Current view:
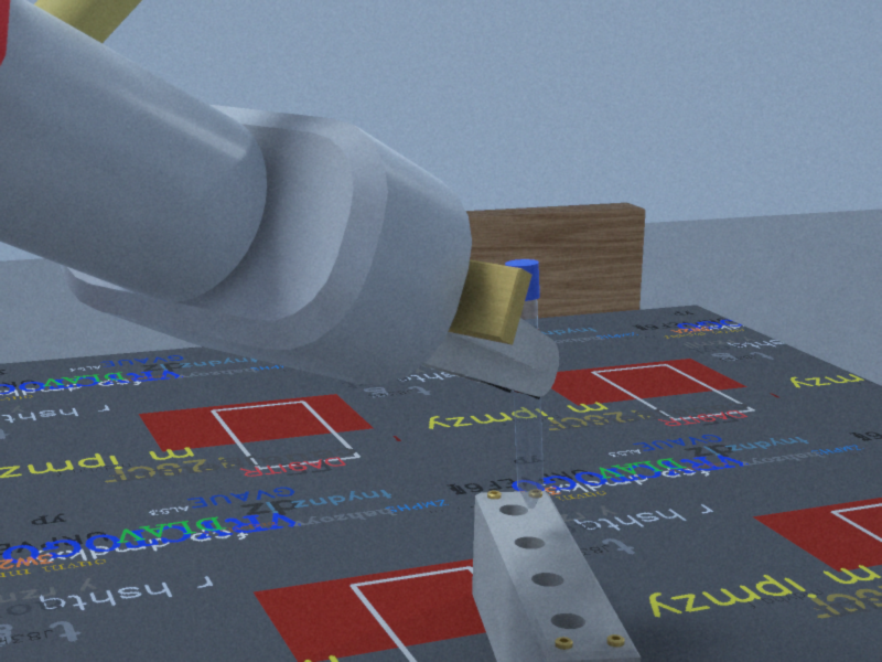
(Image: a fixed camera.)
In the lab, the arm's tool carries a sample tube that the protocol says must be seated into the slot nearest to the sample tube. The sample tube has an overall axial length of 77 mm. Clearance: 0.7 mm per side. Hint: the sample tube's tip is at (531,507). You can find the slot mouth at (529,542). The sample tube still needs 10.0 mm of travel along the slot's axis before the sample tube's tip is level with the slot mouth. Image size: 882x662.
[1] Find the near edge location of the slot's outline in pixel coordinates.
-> (529,549)
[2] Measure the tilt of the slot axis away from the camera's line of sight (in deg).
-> 67°
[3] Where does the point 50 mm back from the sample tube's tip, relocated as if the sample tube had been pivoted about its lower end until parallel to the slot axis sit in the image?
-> (537,352)
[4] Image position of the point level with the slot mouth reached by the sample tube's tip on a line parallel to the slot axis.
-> (530,537)
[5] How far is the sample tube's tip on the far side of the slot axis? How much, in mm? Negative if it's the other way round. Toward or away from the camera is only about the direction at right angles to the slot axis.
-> +4.1
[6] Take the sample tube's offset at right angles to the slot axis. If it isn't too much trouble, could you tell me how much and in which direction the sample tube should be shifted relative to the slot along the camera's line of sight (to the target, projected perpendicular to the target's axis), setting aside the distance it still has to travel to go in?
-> 4.1 mm toward the camera
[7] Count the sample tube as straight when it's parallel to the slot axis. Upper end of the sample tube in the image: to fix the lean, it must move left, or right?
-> right
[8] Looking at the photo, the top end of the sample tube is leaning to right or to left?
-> left
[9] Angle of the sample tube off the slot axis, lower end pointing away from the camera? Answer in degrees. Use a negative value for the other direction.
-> -1
